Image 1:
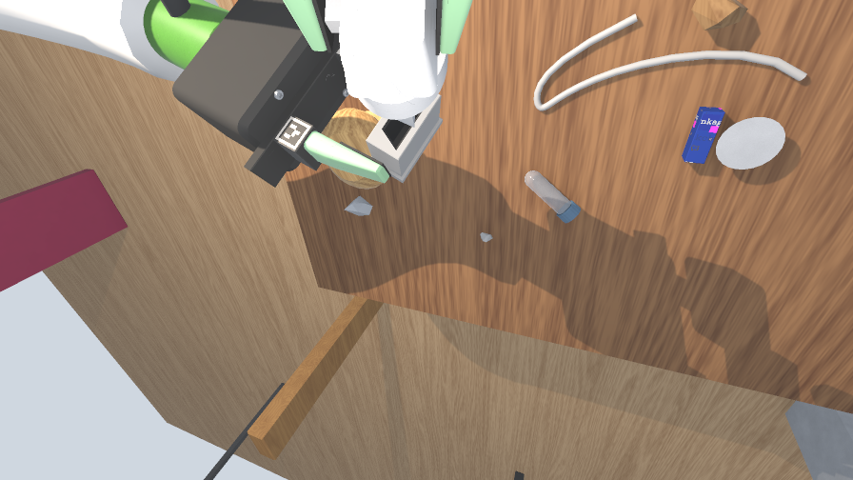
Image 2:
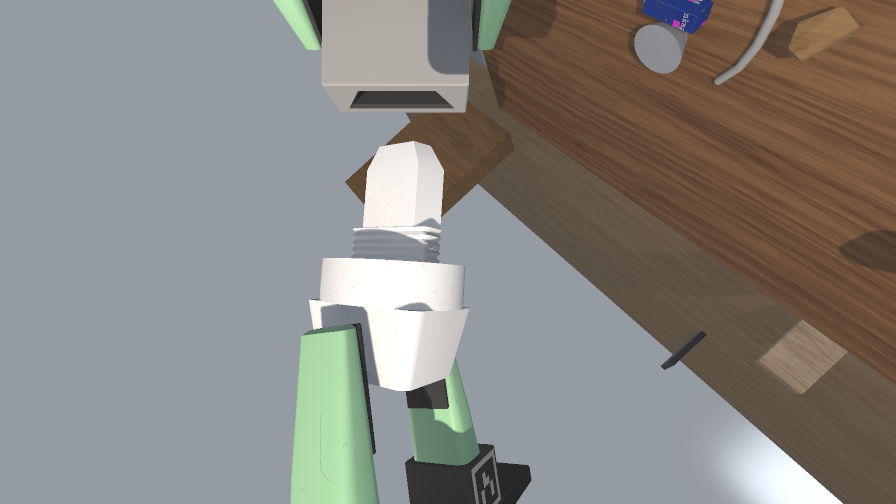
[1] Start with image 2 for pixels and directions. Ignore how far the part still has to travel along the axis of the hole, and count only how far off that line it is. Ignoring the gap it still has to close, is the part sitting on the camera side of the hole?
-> No

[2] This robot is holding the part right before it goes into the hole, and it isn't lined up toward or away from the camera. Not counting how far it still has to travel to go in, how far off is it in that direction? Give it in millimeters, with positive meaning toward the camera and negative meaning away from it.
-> -3 mm

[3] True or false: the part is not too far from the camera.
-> False

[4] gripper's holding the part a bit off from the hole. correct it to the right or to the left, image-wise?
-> to the left

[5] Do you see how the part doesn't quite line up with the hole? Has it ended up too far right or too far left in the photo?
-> It's ended up too far right.

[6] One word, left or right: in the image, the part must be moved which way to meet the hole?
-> left

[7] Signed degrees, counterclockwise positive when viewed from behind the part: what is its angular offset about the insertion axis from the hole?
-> +31

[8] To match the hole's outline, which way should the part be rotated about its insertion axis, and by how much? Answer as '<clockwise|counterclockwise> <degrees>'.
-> clockwise 31

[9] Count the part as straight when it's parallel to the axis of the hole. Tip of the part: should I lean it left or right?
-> Left.

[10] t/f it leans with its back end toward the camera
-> true

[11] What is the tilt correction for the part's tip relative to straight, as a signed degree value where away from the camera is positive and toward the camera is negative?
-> -2°

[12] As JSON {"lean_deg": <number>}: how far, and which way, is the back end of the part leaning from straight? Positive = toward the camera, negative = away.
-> {"lean_deg": 2}
